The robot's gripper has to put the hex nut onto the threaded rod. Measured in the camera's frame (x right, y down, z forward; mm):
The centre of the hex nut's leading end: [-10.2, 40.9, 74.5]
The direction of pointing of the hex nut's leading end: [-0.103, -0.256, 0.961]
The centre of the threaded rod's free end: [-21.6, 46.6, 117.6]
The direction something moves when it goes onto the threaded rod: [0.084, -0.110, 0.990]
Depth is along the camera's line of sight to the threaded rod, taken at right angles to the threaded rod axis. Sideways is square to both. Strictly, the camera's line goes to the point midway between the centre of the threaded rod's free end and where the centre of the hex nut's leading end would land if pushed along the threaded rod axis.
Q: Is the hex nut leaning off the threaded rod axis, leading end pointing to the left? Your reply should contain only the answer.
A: yes
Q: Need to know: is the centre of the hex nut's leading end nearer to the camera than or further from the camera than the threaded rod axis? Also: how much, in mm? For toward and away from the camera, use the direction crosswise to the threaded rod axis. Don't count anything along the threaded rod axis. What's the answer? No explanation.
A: 15.6 mm nearer
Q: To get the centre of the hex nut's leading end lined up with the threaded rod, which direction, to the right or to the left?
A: left
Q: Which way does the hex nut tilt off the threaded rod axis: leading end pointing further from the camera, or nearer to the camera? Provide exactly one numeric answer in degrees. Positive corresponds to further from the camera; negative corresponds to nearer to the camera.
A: -4
